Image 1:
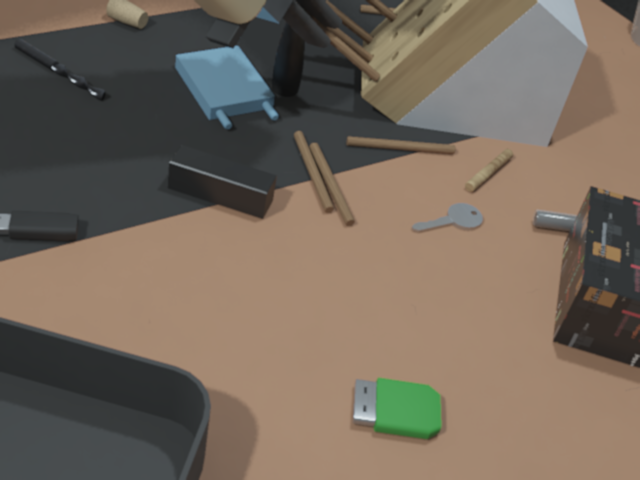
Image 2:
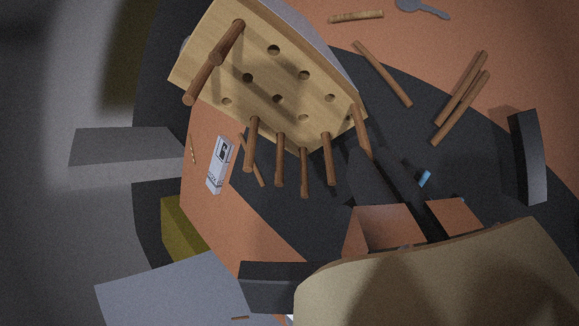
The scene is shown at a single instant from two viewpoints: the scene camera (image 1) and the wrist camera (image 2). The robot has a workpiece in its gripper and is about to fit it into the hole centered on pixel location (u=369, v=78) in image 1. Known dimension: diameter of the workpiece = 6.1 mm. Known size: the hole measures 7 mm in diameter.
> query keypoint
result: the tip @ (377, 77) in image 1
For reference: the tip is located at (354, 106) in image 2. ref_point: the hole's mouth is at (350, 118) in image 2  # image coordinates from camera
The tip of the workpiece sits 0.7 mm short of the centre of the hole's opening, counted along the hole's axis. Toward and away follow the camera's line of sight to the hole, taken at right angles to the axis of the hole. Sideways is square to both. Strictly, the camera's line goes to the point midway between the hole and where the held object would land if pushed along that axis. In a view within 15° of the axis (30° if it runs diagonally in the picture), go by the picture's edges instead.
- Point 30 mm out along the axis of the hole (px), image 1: (336, 53)
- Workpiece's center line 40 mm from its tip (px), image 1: (334, 40)
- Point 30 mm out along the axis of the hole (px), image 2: (360, 150)
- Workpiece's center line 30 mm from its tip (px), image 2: (362, 137)
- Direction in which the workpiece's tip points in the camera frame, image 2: [0.05, -0.79, 0.61]
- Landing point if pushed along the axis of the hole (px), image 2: (354, 105)
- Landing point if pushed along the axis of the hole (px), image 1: (378, 78)

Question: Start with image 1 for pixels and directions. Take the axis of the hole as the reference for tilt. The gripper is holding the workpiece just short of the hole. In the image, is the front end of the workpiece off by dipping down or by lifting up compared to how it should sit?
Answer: down

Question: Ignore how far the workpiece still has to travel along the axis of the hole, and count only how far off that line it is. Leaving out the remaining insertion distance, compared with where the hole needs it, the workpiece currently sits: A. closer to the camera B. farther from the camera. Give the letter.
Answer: A

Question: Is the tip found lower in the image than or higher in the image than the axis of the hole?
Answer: Higher

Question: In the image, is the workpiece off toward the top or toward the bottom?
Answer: Top

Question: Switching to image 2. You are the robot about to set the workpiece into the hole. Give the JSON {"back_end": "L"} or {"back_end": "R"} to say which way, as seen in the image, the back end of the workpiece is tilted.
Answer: {"back_end": "L"}
